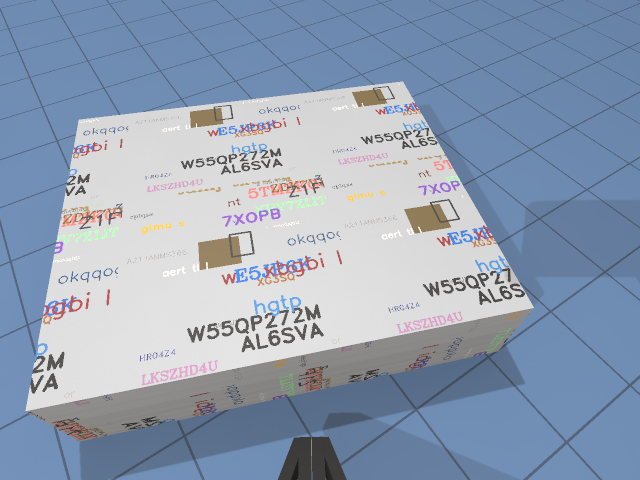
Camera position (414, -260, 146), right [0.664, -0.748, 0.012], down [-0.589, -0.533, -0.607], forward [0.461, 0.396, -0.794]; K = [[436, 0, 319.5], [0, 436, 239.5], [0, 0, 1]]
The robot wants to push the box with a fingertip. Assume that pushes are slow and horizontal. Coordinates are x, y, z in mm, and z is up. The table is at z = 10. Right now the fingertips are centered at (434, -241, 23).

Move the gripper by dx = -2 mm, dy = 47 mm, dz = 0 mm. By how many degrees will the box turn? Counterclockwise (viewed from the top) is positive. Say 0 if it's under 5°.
-14

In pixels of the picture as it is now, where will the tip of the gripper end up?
(192, 337)
